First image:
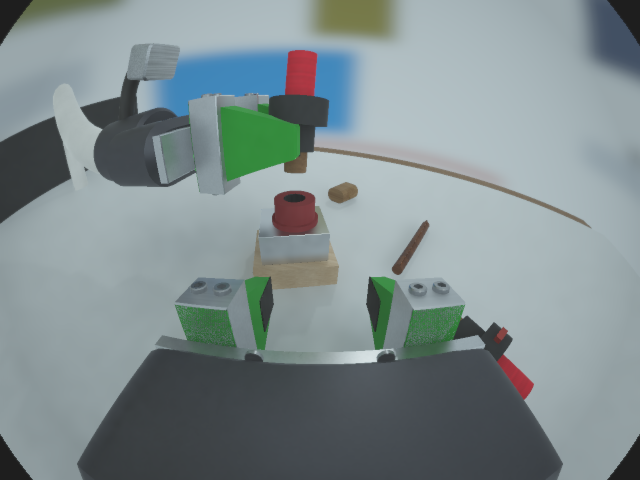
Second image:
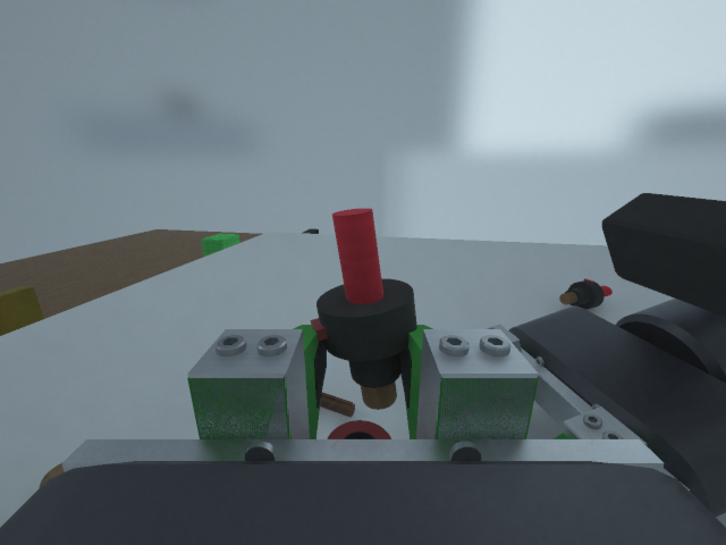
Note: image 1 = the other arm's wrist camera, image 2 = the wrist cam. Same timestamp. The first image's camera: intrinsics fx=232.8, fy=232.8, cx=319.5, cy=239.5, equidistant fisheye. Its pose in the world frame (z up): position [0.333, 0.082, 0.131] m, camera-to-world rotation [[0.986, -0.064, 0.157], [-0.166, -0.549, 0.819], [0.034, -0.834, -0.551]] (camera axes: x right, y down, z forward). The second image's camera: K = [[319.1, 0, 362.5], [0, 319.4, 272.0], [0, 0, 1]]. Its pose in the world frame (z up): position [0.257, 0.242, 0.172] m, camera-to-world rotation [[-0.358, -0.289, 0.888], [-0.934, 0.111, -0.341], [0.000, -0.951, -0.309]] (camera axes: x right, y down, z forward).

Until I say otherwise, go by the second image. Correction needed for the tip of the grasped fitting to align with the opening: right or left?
Left
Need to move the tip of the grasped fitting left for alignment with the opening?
Yes
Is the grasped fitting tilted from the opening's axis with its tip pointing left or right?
Right
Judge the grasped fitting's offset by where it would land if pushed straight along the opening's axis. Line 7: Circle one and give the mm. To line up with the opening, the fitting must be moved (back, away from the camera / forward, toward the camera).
Forward, toward the camera, 3 mm
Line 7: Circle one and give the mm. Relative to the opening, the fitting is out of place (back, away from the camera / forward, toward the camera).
Back, away from the camera, 3 mm
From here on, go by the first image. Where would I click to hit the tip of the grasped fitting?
[295, 171]
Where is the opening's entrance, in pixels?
[294, 197]
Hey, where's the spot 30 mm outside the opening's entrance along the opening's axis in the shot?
[294, 148]
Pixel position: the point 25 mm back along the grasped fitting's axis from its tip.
[297, 125]
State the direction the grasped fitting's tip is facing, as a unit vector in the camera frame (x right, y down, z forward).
[-0.07, 0.90, 0.43]
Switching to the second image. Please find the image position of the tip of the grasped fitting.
[379, 397]
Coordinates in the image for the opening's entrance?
[359, 445]
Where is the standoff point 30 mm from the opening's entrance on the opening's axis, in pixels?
[358, 375]
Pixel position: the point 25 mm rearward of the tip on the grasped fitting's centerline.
[370, 334]
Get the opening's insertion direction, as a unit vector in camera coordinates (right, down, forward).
[0.00, 0.95, 0.31]
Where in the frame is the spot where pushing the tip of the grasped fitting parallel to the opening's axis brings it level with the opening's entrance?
[379, 439]
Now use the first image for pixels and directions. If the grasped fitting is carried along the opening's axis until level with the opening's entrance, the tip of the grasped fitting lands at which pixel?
[295, 203]
